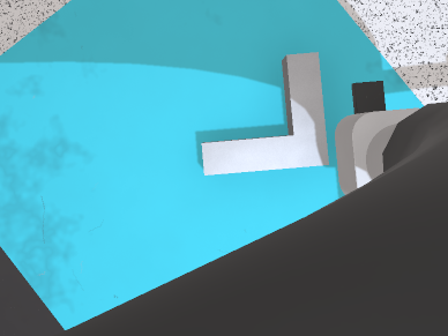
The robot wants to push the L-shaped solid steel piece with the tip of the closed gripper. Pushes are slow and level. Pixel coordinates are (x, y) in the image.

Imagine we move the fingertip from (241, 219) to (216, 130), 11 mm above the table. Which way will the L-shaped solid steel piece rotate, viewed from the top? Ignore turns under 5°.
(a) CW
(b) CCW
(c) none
a
